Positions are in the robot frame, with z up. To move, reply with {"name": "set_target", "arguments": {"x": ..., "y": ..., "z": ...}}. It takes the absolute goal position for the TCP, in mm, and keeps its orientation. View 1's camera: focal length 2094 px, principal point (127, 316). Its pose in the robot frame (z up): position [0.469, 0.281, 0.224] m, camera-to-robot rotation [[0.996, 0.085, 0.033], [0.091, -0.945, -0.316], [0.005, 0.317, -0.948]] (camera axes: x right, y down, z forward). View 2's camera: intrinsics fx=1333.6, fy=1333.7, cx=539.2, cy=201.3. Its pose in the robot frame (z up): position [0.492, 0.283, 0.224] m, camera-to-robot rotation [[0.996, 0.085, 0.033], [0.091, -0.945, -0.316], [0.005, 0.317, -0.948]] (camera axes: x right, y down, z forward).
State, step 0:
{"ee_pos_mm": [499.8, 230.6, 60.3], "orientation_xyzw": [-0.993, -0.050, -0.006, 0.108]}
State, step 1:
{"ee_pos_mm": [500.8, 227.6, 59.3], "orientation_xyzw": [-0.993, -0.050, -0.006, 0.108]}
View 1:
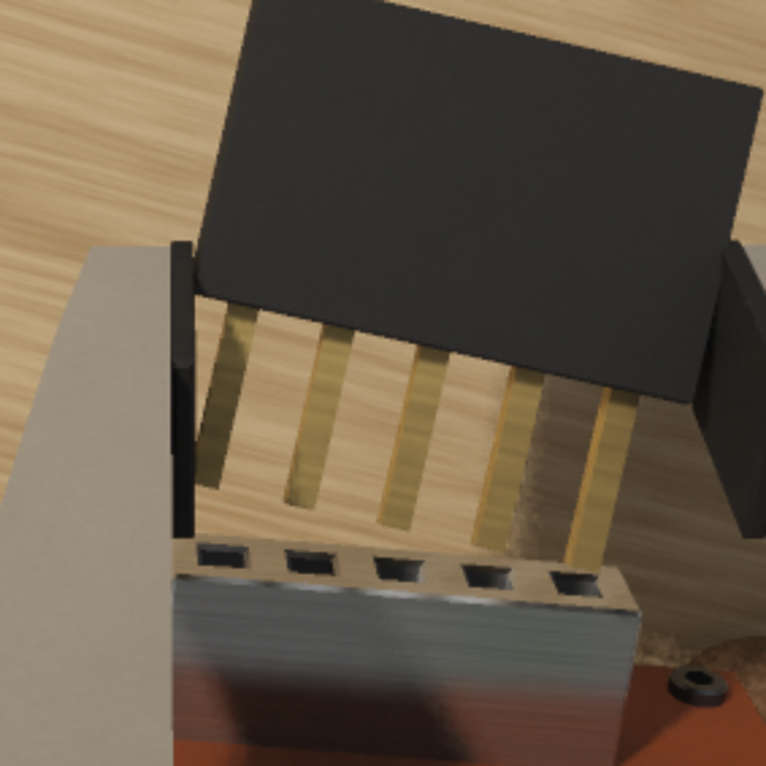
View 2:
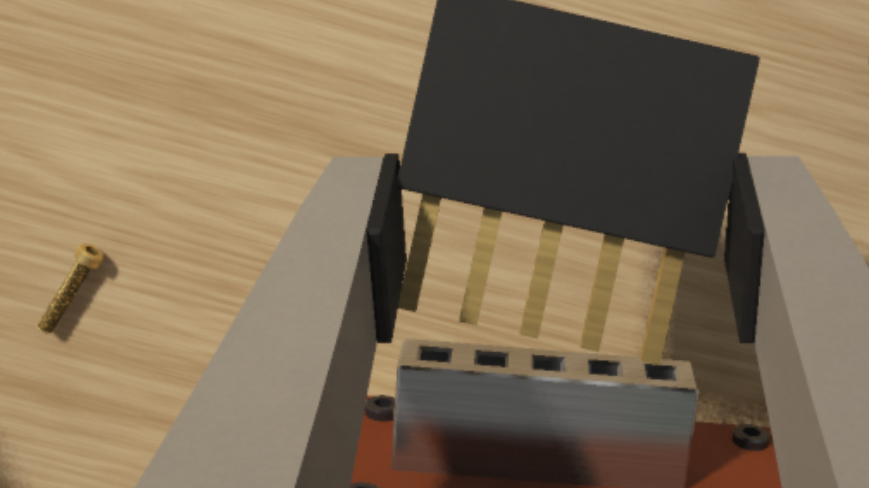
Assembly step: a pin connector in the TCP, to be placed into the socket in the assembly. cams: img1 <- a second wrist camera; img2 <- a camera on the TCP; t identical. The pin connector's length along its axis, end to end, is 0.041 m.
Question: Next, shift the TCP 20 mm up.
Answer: {"name": "set_target", "arguments": {"x": 500.8, "y": 227.6, "z": 79.3}}

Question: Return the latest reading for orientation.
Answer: [-0.993, -0.050, -0.006, 0.108]

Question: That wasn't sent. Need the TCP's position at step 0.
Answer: [499.8, 230.6, 60.3]
